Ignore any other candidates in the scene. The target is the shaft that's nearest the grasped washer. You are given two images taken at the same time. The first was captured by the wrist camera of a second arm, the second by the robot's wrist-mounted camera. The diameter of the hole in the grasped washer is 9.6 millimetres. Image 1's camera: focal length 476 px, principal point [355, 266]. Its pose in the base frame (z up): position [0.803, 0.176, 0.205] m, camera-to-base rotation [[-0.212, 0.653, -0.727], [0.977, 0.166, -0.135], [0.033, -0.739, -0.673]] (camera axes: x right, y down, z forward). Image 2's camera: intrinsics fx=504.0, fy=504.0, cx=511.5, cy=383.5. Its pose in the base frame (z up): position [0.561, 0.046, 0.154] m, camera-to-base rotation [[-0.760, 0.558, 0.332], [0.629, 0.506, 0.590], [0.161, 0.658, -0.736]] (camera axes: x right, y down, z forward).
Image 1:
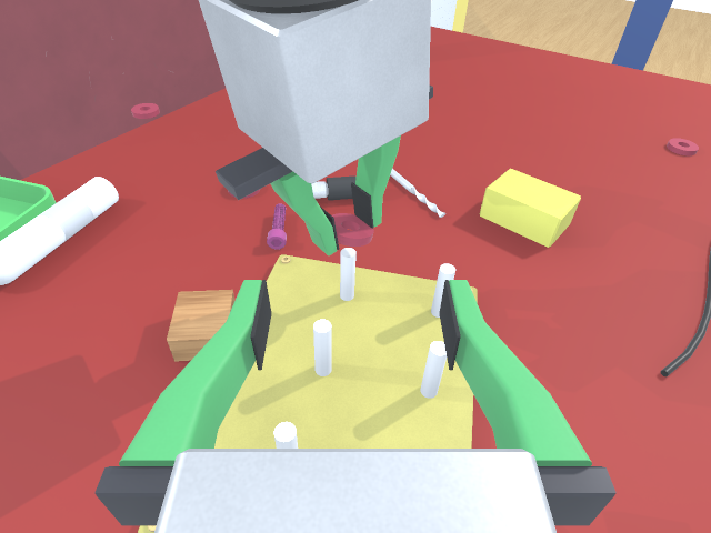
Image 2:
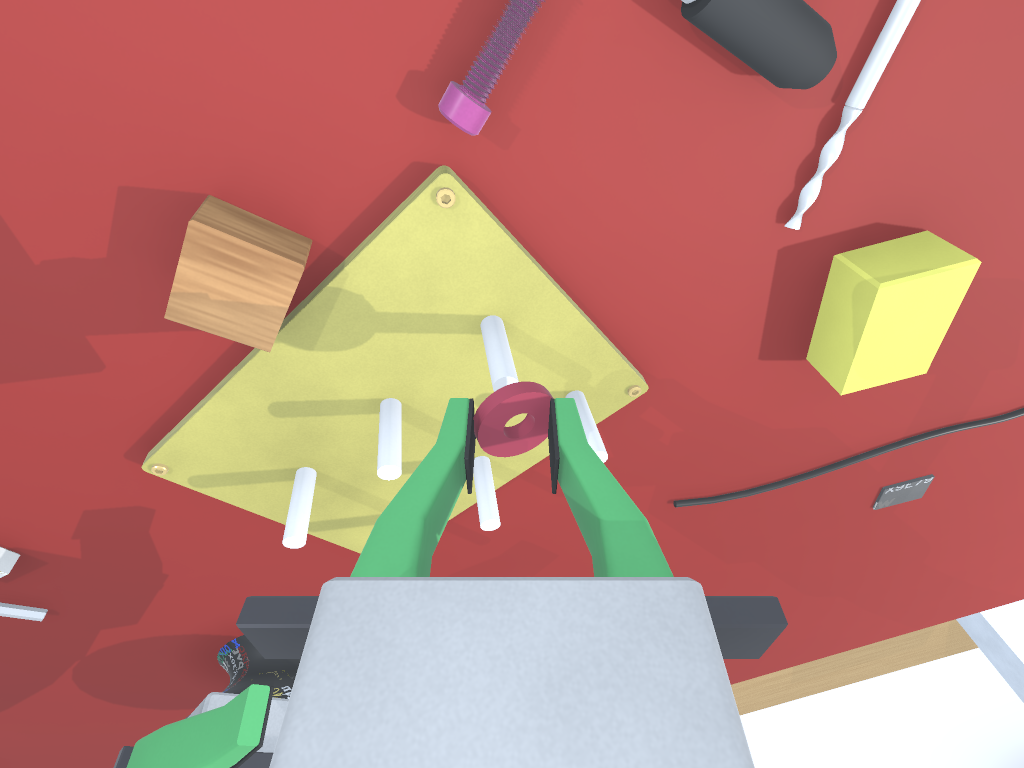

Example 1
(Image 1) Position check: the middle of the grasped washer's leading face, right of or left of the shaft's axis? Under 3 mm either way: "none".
none
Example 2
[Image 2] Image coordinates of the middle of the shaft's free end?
[506, 386]
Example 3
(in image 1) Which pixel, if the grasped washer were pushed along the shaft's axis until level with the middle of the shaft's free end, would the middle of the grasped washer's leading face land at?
[348, 252]
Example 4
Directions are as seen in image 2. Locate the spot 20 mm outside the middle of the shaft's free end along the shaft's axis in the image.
[517, 434]
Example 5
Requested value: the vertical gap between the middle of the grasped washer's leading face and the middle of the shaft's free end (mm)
12
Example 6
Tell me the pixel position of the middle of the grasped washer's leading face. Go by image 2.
[512, 414]
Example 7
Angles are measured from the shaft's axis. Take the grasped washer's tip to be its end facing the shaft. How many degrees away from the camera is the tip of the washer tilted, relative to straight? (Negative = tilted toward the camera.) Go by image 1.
-8°
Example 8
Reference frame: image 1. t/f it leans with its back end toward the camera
false
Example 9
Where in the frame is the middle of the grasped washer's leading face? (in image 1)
[348, 233]
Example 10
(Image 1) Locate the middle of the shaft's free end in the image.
[348, 252]
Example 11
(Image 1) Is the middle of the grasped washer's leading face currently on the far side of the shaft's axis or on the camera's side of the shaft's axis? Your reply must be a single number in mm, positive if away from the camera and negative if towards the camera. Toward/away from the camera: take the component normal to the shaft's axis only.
0
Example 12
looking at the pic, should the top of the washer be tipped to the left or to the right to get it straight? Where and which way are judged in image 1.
left
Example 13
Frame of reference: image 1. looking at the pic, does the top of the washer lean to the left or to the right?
right
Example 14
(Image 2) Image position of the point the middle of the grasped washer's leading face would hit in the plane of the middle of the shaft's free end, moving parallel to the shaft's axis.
[506, 386]
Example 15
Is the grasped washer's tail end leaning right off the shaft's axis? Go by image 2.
Yes
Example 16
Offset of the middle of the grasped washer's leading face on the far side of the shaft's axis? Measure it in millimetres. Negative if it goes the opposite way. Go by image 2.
0
